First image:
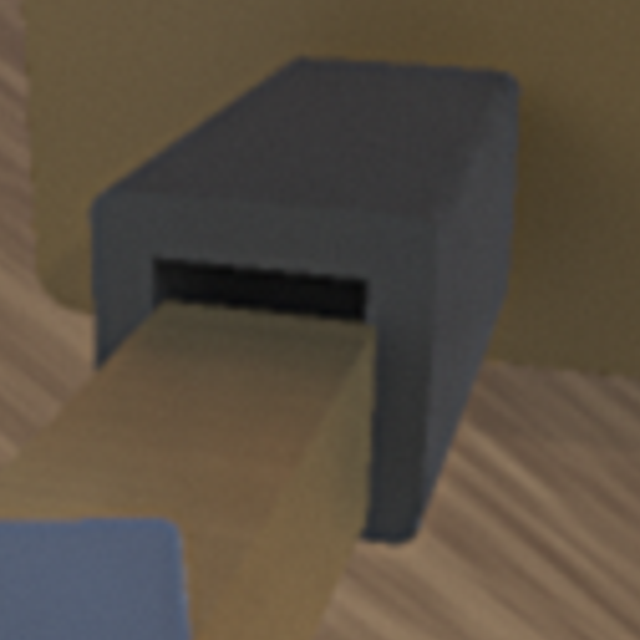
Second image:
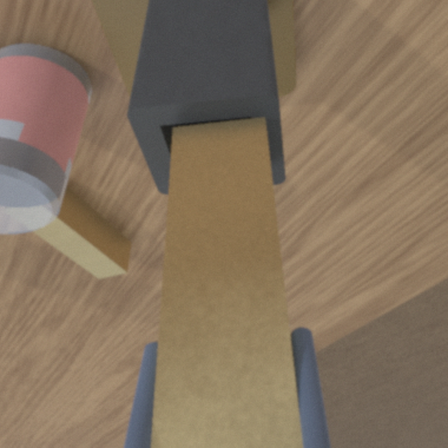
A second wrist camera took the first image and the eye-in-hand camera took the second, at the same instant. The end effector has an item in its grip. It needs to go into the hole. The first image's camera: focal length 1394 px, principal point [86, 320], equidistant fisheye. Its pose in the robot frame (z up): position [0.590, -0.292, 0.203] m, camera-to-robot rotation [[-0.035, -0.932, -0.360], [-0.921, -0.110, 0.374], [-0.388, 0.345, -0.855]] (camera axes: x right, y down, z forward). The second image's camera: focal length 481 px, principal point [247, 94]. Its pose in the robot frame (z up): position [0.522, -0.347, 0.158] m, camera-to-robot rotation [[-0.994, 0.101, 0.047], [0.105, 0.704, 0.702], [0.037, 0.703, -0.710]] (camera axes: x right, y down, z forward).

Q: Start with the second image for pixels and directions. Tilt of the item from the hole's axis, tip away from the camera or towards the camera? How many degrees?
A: 0°
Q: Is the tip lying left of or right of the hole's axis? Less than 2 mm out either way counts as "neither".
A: right
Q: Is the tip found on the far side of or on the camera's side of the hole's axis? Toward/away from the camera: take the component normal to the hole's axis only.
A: camera's side
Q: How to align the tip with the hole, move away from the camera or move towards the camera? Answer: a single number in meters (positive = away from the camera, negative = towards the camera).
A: +0.002
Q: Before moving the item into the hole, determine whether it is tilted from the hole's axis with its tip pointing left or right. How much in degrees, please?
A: 1° left
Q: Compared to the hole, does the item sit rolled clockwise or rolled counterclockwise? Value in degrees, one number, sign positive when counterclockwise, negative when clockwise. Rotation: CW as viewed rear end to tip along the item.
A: 0
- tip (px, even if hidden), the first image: [268, 410]
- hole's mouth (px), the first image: [256, 371]
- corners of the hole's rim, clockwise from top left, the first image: [152, 257], [367, 279], [358, 483], [155, 454]
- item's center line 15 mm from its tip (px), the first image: [220, 482]
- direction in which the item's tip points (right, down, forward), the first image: [0.39, -0.36, 0.85]
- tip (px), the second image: [225, 149]
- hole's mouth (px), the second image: [212, 150]
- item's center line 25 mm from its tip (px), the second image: [228, 248]
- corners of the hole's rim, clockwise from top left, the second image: [159, 125], [252, 116], [260, 171], [178, 179]
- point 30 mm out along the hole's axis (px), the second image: [210, 270]
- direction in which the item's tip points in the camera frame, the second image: [-0.06, -0.70, 0.71]
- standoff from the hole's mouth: 0.001 m
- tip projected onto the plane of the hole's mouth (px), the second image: [225, 144]
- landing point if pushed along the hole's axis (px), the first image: [272, 403]
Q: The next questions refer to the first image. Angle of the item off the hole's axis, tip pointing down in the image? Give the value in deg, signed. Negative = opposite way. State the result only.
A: -1
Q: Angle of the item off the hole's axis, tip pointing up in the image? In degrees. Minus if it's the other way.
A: +1
